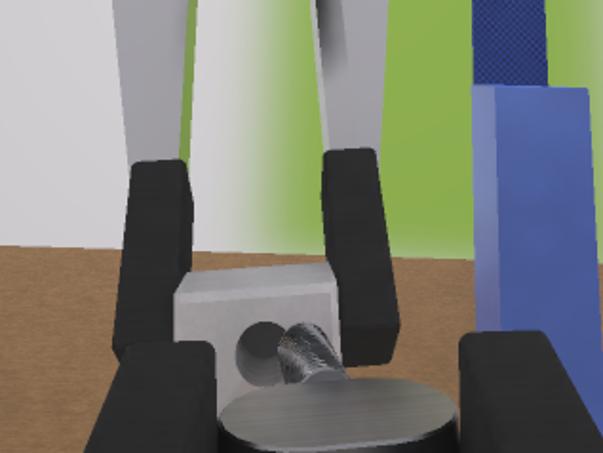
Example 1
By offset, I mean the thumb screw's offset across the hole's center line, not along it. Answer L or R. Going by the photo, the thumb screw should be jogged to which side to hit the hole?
L
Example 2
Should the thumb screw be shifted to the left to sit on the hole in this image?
Yes
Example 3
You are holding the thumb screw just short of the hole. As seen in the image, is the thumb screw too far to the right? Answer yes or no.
Yes
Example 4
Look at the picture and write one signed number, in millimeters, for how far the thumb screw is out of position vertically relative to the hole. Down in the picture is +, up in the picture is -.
-1 mm
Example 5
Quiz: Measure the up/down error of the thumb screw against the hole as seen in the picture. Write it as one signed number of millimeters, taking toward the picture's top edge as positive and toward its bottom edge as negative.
+1 mm
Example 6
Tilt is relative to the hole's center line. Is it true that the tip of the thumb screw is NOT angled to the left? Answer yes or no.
no
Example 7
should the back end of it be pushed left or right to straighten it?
left
